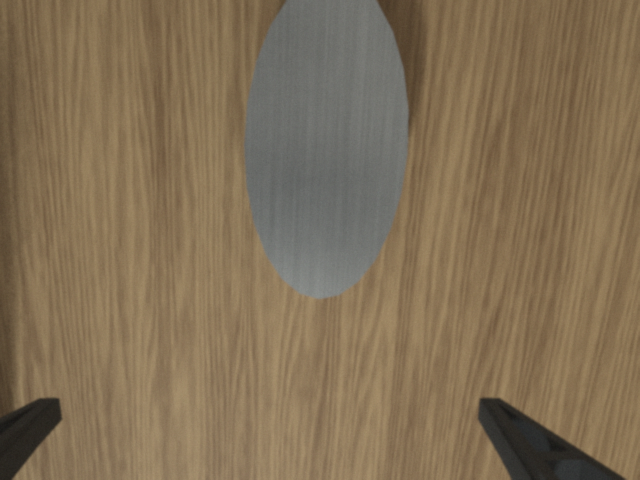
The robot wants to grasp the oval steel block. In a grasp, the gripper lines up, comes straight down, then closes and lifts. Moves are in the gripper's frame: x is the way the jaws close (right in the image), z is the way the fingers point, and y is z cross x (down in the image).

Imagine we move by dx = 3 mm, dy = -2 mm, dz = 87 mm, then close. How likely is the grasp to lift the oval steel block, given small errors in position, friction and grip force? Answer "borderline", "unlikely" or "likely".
unlikely

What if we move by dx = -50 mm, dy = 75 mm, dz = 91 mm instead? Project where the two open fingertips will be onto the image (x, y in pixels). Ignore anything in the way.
[82, 437] and [288, 437]

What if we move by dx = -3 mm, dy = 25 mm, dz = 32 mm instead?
[119, 419] and [425, 419]

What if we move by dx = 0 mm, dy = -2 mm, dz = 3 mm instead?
[67, 392] and [474, 391]

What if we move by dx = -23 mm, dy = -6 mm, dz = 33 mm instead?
[43, 325] and [364, 325]

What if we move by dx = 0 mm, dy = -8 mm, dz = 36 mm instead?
[125, 313] and [438, 313]

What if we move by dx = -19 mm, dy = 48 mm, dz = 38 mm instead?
[84, 469] and [368, 469]
